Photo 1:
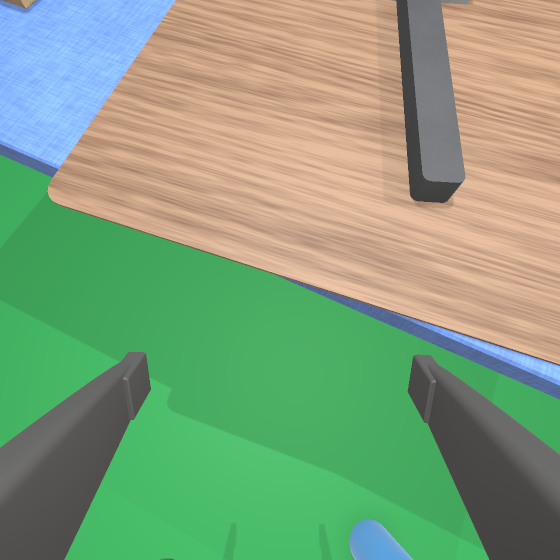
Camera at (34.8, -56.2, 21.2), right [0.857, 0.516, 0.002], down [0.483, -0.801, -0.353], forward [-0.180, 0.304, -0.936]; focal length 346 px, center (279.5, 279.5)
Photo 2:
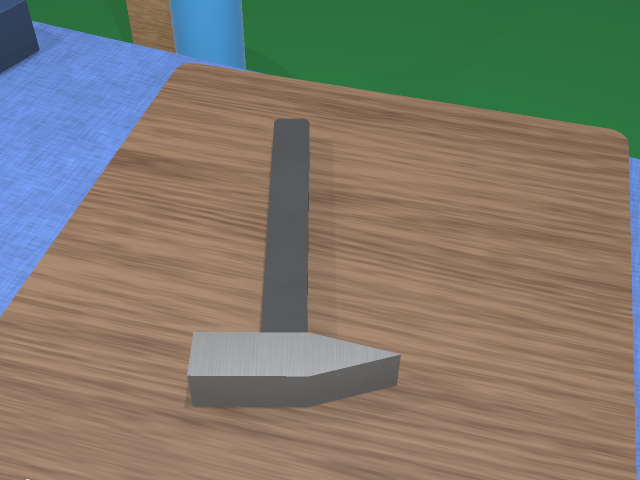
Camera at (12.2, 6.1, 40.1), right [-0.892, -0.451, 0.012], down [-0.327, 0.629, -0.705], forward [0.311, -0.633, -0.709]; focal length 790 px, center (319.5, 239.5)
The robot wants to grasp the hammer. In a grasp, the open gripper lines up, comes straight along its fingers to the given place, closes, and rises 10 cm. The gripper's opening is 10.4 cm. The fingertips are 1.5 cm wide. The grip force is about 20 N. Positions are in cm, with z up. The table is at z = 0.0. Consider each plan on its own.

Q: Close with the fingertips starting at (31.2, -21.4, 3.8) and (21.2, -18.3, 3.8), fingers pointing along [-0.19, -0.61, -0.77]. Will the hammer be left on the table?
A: Yes

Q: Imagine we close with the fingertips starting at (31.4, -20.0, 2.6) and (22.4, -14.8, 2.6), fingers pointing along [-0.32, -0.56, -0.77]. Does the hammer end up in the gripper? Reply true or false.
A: false
